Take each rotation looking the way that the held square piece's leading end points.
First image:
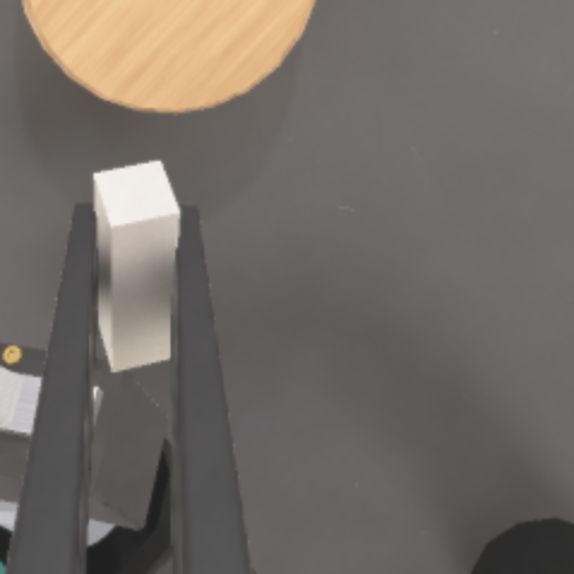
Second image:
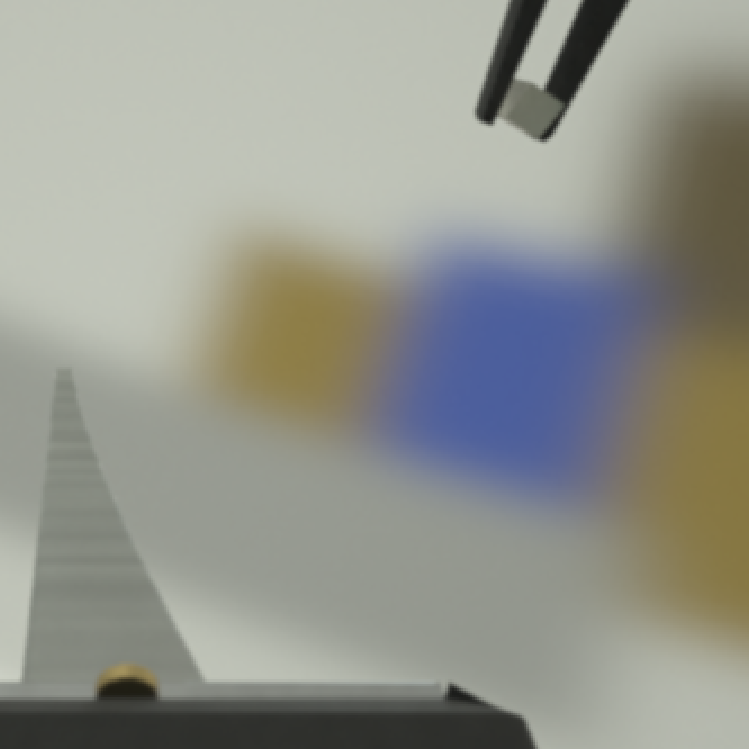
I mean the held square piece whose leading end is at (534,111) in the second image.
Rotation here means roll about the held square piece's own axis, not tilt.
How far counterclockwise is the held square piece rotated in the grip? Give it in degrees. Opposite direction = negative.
+16
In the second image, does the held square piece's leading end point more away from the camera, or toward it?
toward
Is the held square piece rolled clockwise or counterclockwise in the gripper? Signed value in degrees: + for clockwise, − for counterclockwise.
-16
